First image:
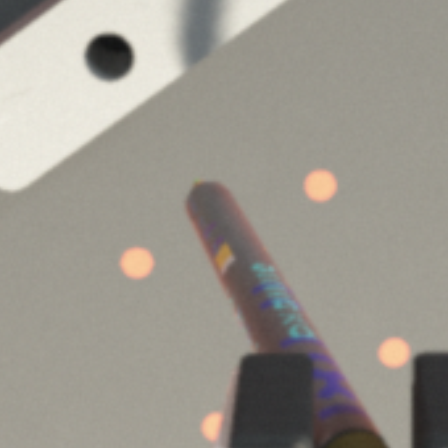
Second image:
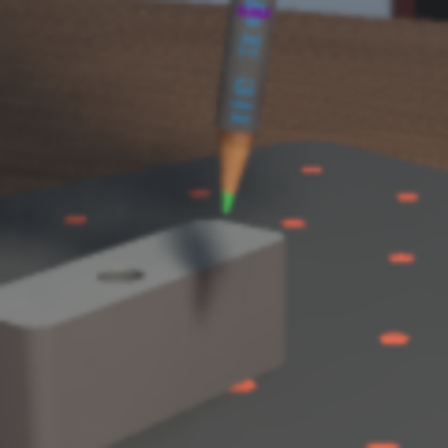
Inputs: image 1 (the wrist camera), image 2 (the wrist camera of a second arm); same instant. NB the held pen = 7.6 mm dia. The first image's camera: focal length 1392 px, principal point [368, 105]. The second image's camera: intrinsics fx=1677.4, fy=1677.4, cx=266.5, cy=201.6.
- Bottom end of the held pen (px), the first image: [196, 181]
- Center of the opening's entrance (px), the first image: [109, 56]
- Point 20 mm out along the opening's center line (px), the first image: [98, 84]
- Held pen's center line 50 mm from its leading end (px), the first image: [250, 279]
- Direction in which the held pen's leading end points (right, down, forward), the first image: [-0.26, -0.21, 0.94]
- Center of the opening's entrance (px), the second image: [120, 274]
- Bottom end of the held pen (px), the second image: [225, 212]
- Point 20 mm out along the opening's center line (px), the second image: [116, 164]
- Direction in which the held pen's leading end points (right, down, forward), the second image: [-0.13, 0.98, 0.18]
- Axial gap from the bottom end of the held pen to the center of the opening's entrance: 14.8 mm
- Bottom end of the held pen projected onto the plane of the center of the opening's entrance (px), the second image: [227, 297]
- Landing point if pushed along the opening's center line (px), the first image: [198, 155]

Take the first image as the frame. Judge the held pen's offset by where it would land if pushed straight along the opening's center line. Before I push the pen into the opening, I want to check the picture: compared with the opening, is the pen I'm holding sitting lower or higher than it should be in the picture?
lower

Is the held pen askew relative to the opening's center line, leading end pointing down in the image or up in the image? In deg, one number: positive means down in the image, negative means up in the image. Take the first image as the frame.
+2

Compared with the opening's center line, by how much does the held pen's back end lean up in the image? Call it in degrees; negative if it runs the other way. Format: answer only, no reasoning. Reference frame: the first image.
+2

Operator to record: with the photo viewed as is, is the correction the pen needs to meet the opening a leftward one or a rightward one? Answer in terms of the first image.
Leftward

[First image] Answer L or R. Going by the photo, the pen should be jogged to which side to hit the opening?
L

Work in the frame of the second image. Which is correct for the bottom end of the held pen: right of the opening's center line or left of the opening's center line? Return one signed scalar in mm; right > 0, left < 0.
+18.4

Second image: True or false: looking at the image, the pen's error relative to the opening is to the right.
True
